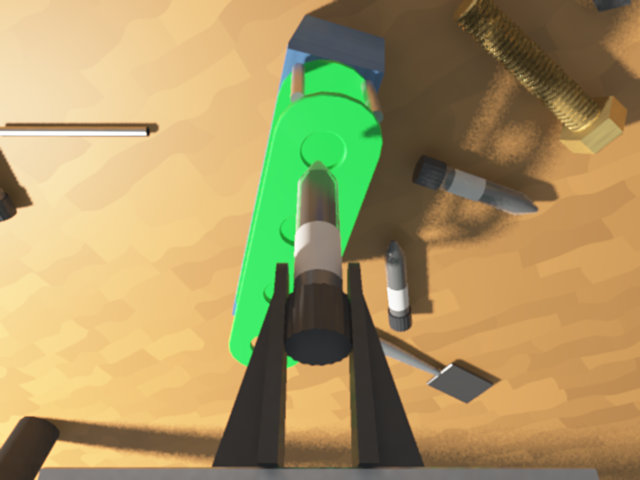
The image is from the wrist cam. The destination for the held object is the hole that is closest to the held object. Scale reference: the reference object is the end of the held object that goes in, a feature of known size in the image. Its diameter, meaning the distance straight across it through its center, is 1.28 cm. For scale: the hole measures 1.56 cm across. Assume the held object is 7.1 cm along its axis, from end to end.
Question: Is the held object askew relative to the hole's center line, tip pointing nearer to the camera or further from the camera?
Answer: nearer

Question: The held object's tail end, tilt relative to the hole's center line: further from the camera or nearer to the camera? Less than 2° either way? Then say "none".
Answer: further

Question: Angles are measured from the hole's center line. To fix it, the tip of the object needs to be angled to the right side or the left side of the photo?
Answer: It needs to be angled to the left side.

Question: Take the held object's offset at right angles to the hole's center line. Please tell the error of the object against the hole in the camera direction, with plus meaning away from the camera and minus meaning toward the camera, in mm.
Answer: -1 mm

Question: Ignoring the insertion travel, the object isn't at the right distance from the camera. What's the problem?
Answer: It's too close to the camera.

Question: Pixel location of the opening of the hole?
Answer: (323, 152)

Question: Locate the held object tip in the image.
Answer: (318, 164)

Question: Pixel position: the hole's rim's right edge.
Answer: (345, 150)

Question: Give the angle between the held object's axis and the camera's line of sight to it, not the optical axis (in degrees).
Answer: 36°

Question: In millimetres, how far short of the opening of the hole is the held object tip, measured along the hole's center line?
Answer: 10 mm

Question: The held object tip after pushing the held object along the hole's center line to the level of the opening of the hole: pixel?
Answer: (317, 149)

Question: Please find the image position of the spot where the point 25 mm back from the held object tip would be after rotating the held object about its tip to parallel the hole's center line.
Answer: (320, 206)

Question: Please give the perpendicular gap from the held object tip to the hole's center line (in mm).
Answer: 2 mm

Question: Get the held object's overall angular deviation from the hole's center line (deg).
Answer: 6°
